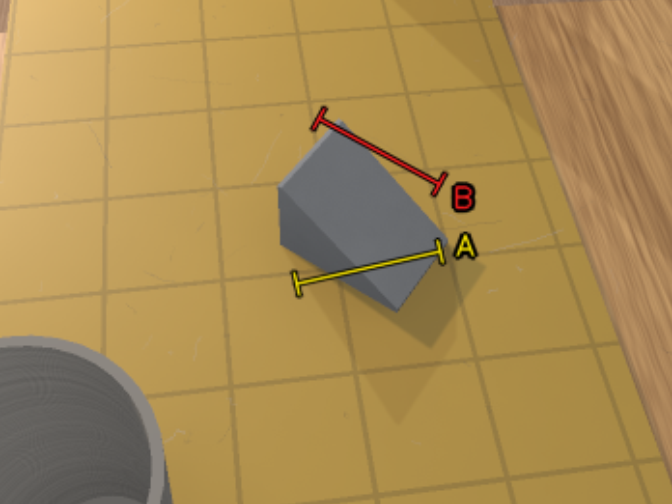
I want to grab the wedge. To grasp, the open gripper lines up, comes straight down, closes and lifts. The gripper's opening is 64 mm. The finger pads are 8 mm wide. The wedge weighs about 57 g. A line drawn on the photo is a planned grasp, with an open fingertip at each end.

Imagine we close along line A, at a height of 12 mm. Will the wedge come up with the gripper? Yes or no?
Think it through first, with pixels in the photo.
Open fingertips: [296, 283] and [440, 251]
Way in: clear.
The fingers overlap it by 10 mm from their tips.
They meet a corner or a slope.
That's too steep for friction to hold.
Answer: No
